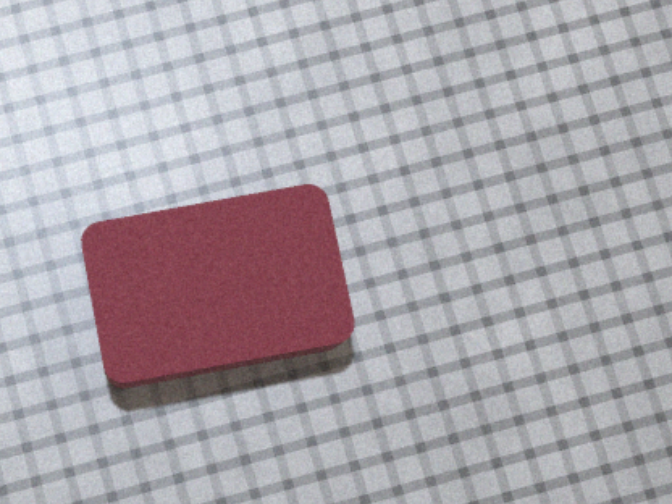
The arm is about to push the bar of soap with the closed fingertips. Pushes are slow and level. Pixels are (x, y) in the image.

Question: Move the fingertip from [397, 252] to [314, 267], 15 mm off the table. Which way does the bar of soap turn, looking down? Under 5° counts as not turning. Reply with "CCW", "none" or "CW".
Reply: none
